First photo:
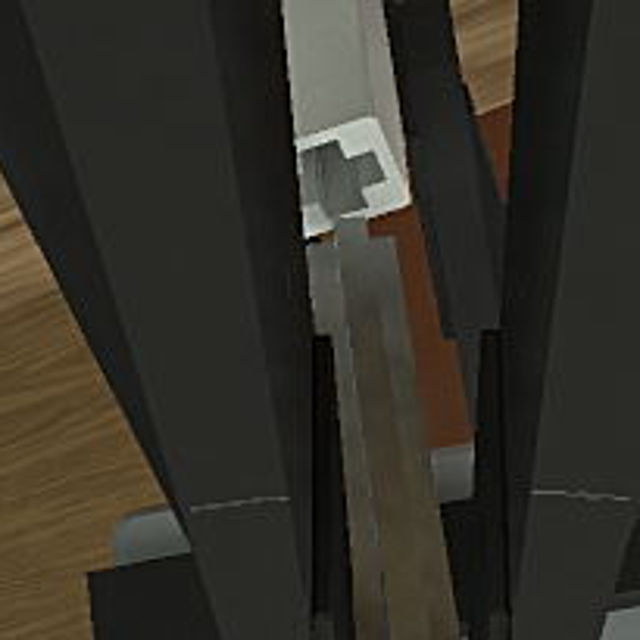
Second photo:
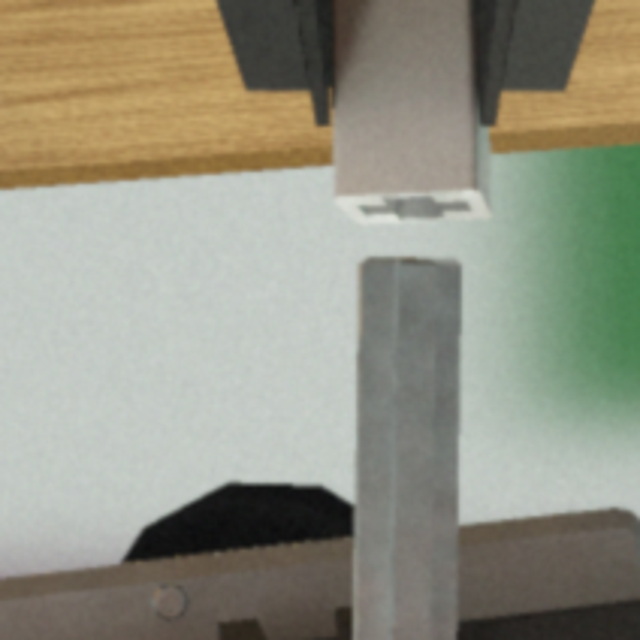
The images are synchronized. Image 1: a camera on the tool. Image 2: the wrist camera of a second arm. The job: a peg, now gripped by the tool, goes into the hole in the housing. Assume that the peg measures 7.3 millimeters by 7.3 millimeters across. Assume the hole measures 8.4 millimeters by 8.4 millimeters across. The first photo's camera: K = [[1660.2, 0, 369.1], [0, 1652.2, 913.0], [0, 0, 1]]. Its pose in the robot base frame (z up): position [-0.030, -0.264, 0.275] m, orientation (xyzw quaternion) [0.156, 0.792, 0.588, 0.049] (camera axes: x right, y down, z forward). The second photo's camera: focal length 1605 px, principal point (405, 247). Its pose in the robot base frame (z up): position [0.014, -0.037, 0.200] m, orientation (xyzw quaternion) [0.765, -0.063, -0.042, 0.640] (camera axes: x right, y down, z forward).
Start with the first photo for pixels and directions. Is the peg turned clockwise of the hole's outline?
Yes.

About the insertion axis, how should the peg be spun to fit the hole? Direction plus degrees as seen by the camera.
CCW 17°

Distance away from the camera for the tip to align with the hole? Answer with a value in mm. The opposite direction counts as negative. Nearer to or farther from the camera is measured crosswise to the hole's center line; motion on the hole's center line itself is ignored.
-3.3

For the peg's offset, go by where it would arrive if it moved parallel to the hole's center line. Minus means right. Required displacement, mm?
0.8 mm

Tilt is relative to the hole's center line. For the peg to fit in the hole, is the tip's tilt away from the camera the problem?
Yes

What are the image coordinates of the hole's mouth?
(332, 180)

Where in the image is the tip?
(350, 249)

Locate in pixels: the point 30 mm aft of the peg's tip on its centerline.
(390, 523)

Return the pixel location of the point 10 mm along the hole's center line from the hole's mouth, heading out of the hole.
(344, 281)

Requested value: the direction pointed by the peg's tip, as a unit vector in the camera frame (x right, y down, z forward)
[-0.11, -0.88, 0.47]

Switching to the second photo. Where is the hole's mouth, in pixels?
(415, 208)

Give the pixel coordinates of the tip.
(410, 257)

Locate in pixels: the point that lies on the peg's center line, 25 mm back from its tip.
(404, 597)

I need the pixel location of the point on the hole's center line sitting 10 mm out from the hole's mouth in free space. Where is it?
(417, 338)

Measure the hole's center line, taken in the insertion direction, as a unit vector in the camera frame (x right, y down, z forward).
[-0.02, -0.98, 0.18]

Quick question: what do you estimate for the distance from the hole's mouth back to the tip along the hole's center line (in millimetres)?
4.4 mm

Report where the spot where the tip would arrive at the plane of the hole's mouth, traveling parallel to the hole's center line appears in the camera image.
(409, 199)

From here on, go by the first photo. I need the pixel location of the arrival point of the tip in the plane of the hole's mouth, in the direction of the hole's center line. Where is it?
(344, 207)

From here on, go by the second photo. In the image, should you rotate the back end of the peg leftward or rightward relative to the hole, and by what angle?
Rightward, 2°

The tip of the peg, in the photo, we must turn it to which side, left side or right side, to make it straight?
left

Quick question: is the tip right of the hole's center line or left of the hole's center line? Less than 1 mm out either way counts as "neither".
neither

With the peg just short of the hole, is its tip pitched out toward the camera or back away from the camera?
Out toward the camera
